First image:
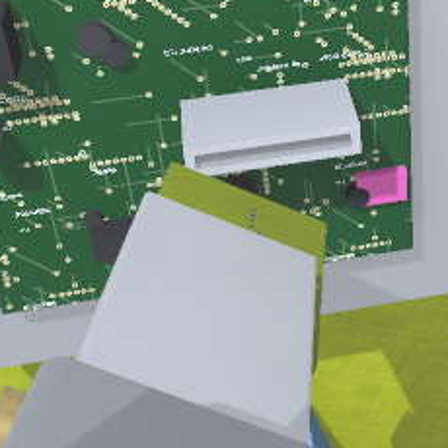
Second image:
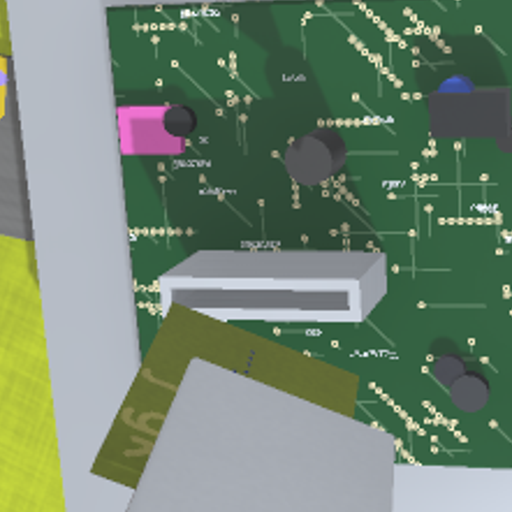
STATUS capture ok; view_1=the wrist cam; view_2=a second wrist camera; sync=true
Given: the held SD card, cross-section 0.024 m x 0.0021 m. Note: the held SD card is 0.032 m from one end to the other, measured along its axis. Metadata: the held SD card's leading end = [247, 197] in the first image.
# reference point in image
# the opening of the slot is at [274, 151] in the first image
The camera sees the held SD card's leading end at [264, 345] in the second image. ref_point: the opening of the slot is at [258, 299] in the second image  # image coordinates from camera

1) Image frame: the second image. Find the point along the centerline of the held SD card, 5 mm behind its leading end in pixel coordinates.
[257, 366]
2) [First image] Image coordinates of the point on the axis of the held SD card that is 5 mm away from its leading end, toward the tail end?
[243, 215]
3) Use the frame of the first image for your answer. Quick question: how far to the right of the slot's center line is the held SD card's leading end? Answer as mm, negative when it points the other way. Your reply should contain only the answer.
-5
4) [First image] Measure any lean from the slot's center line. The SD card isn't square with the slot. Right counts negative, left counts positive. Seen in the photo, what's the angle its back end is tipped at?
9.9°
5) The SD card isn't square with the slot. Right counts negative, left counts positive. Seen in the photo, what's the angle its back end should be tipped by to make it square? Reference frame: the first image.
-9.9°
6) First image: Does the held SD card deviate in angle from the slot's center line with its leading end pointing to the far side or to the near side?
Far side
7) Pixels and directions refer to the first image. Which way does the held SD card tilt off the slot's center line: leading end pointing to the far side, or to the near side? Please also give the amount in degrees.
Far side, 10.1°
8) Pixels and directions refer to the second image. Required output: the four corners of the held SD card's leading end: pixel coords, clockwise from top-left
[173, 300], [359, 375], [352, 389], [167, 315]
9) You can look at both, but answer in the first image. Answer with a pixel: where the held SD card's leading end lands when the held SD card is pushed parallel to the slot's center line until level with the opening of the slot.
[240, 146]
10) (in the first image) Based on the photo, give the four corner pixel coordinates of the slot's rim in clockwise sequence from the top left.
[194, 155], [350, 133], [351, 146], [196, 169]
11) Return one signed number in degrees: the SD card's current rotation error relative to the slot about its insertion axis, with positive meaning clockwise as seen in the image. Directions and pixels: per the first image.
28.0
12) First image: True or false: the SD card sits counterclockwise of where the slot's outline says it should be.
False.
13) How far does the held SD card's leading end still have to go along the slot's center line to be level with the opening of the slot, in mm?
13 mm
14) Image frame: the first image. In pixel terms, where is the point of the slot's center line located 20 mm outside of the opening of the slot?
[289, 235]
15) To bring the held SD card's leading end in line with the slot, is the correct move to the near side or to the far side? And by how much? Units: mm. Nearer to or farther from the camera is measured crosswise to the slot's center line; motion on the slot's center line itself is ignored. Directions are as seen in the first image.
Far side, 2 mm
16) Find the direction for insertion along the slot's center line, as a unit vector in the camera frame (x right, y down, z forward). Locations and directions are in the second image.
[0.20, -0.20, 0.96]
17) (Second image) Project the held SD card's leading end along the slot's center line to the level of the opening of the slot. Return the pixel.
[297, 313]
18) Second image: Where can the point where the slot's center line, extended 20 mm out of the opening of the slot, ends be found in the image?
[198, 351]
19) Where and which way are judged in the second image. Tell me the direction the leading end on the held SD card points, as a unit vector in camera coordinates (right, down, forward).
[0.01, -0.36, 0.93]
